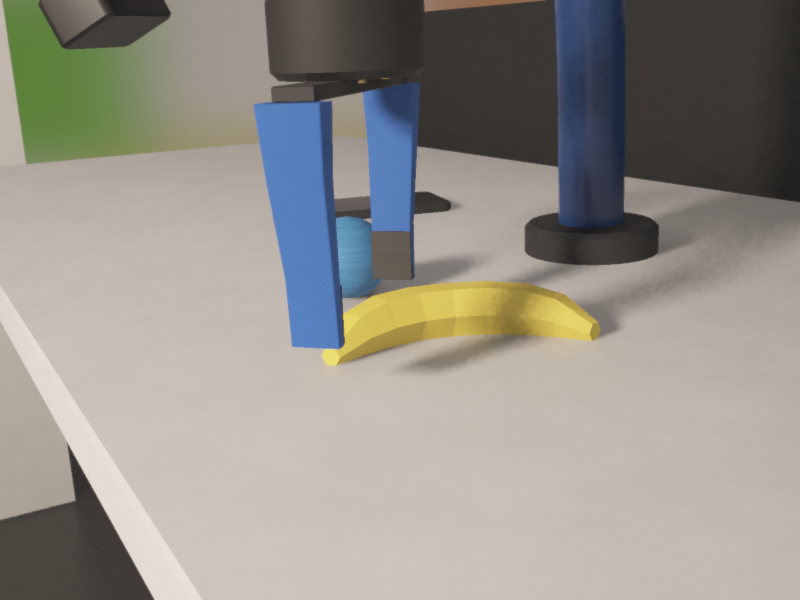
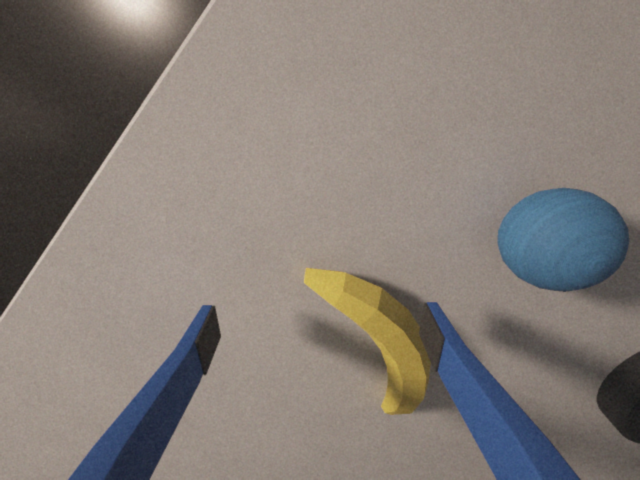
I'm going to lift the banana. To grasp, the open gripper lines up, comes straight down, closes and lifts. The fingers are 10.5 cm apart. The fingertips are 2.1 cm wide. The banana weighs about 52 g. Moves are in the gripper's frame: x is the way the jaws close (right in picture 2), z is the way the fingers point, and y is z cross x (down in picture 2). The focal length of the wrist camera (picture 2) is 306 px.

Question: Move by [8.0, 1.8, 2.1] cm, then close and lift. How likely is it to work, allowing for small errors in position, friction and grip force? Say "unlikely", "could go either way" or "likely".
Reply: unlikely
